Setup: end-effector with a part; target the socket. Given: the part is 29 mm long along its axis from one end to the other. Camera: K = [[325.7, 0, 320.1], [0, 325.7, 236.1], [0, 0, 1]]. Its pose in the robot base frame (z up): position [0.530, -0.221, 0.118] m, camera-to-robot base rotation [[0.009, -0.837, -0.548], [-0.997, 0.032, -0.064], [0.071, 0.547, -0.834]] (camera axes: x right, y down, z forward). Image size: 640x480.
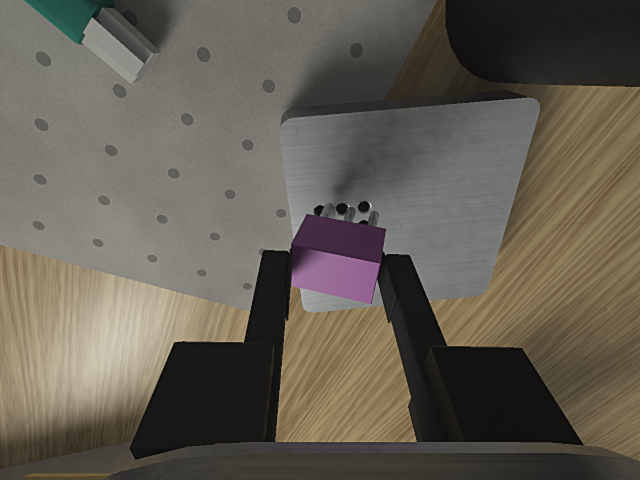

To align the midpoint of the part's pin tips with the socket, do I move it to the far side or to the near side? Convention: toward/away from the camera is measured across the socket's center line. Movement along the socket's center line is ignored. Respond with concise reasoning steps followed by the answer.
Leading end at (350, 220), socket at (342, 218)
Gap along the axis ≈ 5.6 mm
Pushed straight in, it lands at (348, 212)
Its miss has a component of 4.8 px to the near side
Scale that way ≈ 2.32 px/mm
Offset = 4.8 / 2.32 = 2.1 mm
So: far side
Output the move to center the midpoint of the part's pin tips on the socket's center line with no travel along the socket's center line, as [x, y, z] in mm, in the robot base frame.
[-2.7, 1.8, 0.0]
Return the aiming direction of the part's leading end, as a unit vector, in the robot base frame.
[0.08, -0.31, -0.95]
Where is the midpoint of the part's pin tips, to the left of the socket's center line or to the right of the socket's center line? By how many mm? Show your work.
Leading end at (350, 220), socket at (342, 218)
Gap along the axis ≈ 5.6 mm
Pushed straight in, it lands at (348, 212)
Its miss has a component of 6.7 px right
Scale that way ≈ 2.71 px/mm
Offset = 6.7 / 2.71 = 2.5 mm
So: right, 2.5 mm
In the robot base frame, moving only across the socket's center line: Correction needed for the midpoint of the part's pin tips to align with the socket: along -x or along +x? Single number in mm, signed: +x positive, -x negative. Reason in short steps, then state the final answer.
Move right ≈ -2.5 mm, along [0.28, -0.96, 0.00]
Move to the far side ≈ 2.1 mm, along [-0.96, -0.28, 0.00]
x: -2.5 × 0.28 + 2.1 × -0.96 = -2.7 mm
So: -2.7
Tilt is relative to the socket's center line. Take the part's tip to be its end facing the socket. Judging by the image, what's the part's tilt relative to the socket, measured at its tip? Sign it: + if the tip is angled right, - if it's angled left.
19°
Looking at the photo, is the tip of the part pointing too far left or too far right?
It's pointing too far right.
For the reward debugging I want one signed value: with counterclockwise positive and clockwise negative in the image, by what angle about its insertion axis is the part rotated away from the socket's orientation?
-7°
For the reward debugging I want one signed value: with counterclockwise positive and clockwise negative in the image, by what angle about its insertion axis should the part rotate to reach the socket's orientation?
7°
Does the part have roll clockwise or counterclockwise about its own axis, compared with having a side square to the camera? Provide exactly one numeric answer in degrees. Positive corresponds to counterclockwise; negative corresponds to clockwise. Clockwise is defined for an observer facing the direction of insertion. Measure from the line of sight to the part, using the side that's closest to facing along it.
+8
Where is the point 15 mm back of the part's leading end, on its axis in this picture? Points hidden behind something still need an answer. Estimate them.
(341, 246)
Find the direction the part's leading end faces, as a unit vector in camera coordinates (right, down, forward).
[0.25, -0.59, 0.76]
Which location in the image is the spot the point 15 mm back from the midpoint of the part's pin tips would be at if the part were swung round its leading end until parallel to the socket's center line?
(357, 244)
